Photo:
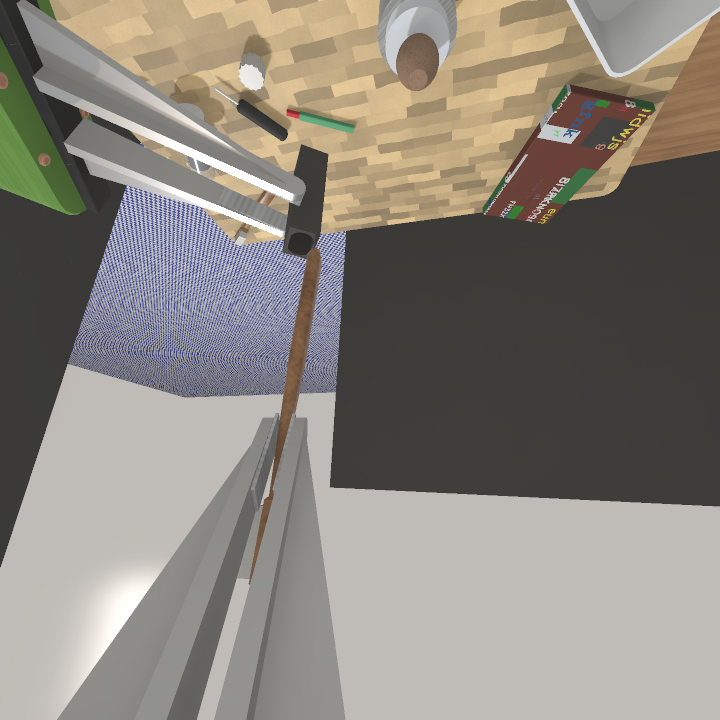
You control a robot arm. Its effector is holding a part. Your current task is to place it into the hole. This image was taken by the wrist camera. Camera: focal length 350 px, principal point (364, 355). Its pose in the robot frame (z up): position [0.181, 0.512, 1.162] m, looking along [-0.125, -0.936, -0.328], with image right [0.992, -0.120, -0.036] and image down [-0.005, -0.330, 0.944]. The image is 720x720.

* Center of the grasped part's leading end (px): (315, 253)
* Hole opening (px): (300, 244)
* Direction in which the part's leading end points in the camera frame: [0.09, -0.92, 0.39]
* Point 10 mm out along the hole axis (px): (298, 263)
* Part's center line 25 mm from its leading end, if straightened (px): (311, 300)
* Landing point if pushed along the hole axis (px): (316, 248)

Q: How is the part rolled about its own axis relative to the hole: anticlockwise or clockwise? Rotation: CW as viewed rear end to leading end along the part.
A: Anticlockwise

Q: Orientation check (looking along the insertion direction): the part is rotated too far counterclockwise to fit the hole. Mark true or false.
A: True

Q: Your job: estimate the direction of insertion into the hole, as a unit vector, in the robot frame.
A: [0.00, 0.00, -1.00]

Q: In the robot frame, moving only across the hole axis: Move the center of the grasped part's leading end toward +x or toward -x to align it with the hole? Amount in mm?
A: 7 mm -x

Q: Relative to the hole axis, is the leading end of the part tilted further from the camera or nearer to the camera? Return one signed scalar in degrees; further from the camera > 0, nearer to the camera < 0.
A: 3

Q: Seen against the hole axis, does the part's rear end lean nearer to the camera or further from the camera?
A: Nearer

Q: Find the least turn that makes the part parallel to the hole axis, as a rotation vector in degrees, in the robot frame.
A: [4, 2, 0]

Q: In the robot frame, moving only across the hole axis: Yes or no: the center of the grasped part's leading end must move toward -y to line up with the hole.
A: No

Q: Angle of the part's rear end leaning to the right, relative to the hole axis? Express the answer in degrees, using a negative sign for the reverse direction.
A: -3

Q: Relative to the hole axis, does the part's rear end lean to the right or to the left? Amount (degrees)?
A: 3 deg left
